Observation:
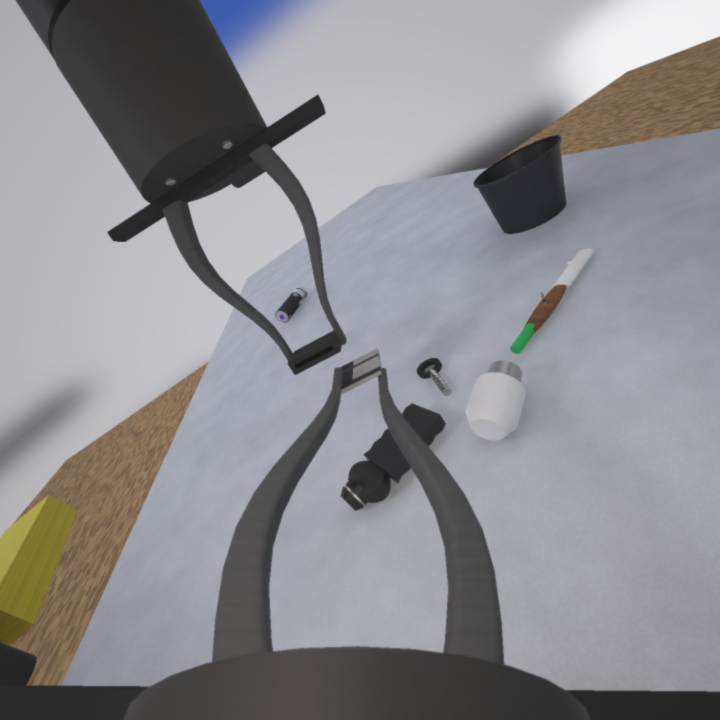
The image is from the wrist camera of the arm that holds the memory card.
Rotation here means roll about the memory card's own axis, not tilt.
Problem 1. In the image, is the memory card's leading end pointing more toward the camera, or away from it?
Away
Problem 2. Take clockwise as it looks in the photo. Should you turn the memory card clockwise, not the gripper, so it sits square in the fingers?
Yes
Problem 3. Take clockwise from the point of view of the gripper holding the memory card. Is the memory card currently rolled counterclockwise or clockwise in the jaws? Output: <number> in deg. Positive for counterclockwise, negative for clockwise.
28.7
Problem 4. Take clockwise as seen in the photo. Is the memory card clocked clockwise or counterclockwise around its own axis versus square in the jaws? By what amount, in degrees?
Counterclockwise, 28.7 deg
